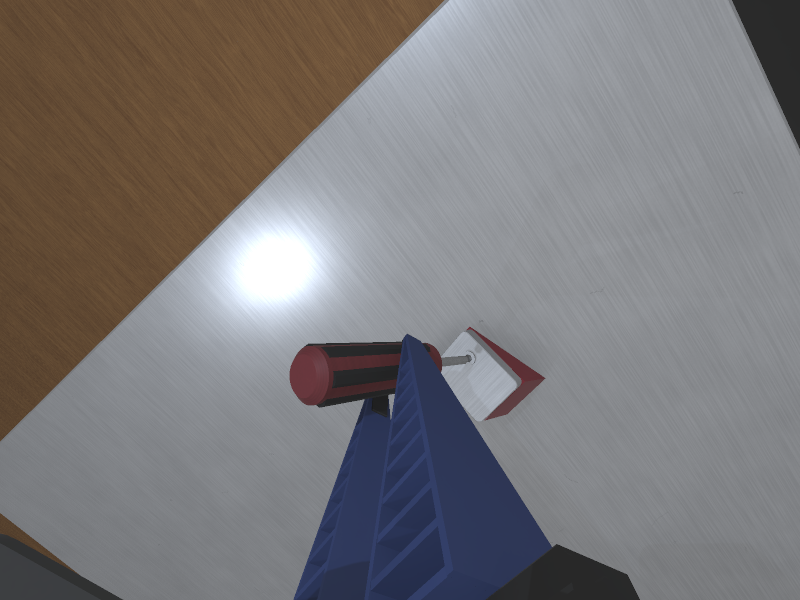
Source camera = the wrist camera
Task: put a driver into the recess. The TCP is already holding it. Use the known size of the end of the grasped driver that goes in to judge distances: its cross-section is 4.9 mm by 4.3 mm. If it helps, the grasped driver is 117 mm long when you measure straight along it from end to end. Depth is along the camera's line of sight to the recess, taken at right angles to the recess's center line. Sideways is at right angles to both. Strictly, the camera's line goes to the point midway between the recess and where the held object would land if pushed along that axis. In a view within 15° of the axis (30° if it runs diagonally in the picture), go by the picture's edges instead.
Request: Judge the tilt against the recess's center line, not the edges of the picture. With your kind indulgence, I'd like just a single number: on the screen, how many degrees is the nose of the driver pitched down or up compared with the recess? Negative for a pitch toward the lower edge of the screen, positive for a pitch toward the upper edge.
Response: -10°
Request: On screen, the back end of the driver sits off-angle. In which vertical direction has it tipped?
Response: Up
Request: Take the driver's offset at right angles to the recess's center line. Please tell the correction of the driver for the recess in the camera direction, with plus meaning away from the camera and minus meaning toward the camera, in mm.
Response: +2 mm
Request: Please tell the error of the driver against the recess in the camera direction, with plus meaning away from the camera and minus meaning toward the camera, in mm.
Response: -2 mm
